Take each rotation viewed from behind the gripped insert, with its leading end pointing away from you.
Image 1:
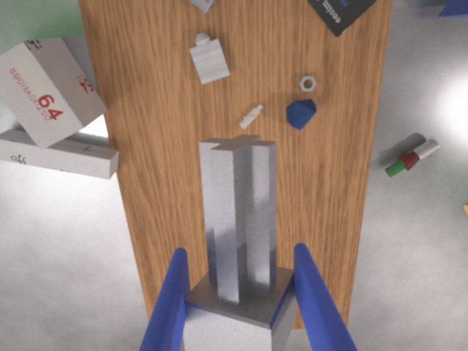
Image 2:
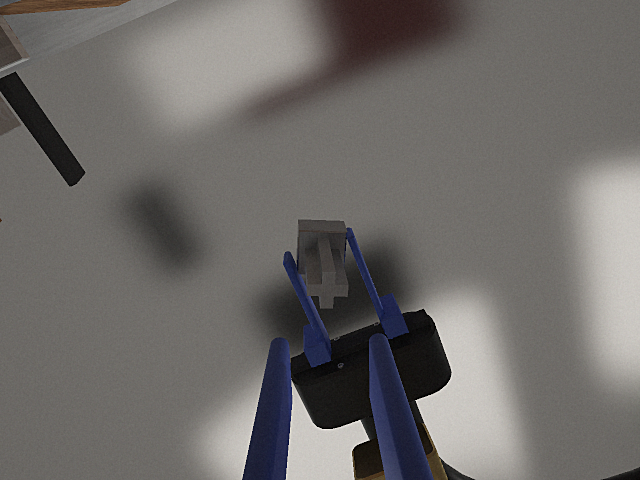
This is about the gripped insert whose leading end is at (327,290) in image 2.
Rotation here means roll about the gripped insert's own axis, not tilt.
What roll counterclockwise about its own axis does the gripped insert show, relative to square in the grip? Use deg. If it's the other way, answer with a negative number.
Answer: 25
